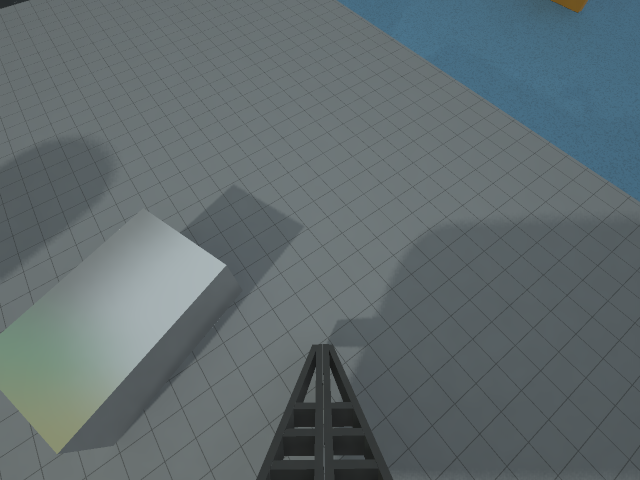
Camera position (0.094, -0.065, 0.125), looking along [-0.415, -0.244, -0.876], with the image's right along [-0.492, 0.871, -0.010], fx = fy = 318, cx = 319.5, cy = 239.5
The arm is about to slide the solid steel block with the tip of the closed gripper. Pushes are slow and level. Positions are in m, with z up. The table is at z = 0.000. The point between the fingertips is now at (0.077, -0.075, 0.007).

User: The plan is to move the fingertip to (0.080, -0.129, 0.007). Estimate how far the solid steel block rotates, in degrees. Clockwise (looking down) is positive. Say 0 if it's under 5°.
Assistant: -16
